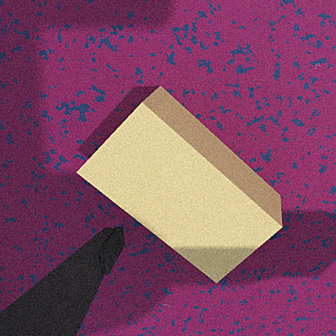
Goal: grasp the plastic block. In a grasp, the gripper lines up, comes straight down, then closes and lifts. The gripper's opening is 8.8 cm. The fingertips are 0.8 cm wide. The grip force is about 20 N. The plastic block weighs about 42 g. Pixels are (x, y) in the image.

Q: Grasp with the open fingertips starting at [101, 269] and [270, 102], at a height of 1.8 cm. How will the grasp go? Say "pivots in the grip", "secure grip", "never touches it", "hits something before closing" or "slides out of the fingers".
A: secure grip
